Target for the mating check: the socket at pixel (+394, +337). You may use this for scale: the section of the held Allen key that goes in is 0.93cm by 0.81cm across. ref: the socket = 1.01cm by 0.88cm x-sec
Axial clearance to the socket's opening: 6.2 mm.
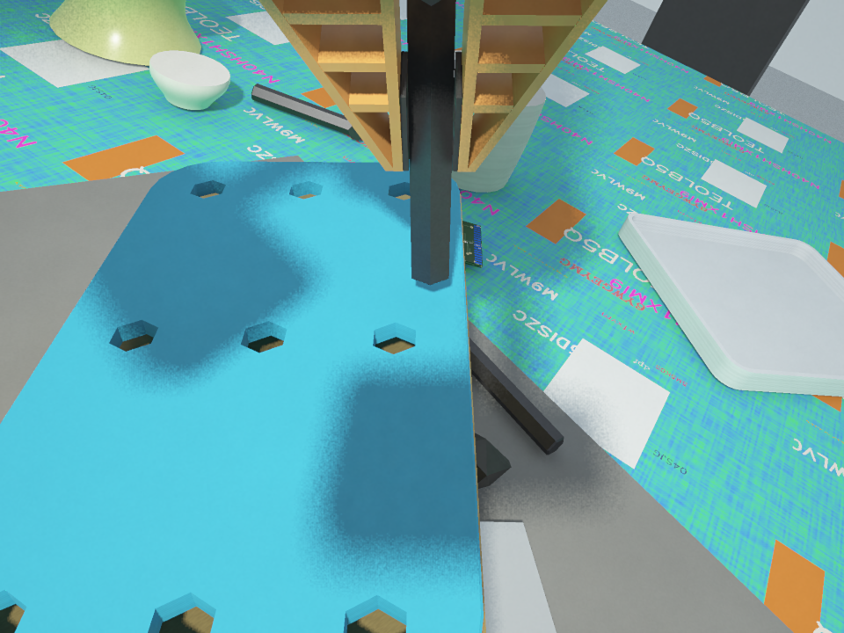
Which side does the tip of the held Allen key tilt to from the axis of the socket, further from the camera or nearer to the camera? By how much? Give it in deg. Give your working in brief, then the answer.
If it were straight, the held Allen key would be seen about 54° from end-on
It's seen about 54° from end-on
Its rear end leans 54 - 54 = 0°
So: 0°

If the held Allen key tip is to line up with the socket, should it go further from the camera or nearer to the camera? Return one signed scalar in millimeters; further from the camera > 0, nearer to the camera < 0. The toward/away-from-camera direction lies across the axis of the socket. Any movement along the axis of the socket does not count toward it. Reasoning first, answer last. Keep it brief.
Tip at (430,274), socket at (394,337)
Gap along the axis ≈ 6.2 mm
Pushed straight in, it lands at (429,296)
Its miss has a component of 41.0 px further from the camera
Scale that way ≈ 2.96 px/mm
Offset = 41.0 / 2.96 = 13.9 mm
So: -13.9

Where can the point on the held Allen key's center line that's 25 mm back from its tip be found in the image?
(430,170)

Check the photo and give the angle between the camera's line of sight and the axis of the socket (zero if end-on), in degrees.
48°

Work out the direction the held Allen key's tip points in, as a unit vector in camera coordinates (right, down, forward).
[0.00, 0.77, 0.64]

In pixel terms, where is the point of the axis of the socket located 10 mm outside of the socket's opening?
(393,300)

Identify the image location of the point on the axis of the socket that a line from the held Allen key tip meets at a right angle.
(393,314)

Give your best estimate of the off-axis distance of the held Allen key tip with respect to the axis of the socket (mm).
15.9 mm
